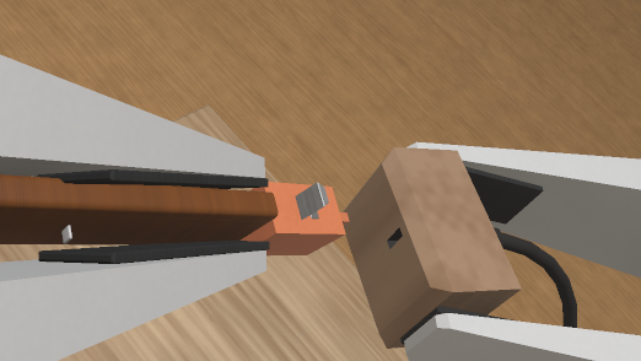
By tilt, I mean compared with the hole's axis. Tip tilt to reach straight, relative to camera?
15° toward the camera.
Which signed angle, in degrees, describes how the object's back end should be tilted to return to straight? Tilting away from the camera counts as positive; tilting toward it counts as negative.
+15°
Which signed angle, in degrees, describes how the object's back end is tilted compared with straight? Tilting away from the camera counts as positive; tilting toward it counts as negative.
-15°
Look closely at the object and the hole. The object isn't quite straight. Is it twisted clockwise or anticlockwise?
clockwise
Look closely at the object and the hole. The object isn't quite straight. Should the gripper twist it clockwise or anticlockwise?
anticlockwise
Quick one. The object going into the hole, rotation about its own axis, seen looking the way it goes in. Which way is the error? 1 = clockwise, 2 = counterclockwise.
1
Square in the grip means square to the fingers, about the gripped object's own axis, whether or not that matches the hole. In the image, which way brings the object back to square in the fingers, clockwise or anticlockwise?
clockwise
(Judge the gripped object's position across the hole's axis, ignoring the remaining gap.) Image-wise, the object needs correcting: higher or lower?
Lower
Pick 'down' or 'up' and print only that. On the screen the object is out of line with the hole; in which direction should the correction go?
down
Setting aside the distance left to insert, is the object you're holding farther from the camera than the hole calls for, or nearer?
Nearer
